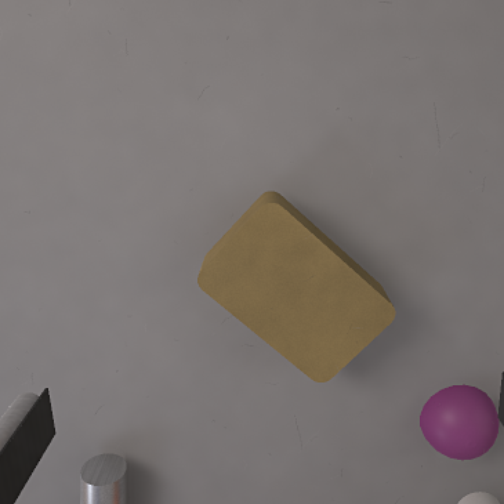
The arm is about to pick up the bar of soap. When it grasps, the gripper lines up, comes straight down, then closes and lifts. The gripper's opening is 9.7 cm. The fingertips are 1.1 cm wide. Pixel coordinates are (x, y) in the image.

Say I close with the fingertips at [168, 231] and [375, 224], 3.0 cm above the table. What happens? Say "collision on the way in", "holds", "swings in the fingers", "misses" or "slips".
misses
